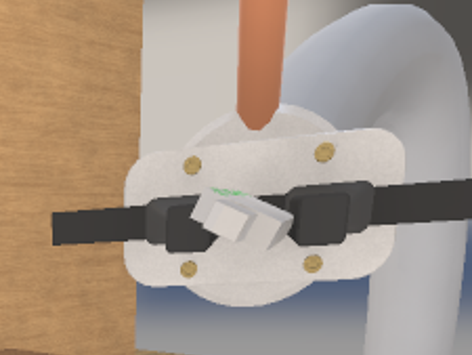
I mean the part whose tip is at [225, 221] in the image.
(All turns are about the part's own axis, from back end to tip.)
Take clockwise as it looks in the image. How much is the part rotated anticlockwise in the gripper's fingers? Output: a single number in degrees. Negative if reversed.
-26.6
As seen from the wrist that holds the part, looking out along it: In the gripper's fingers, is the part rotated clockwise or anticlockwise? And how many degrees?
anticlockwise, 26.6 deg
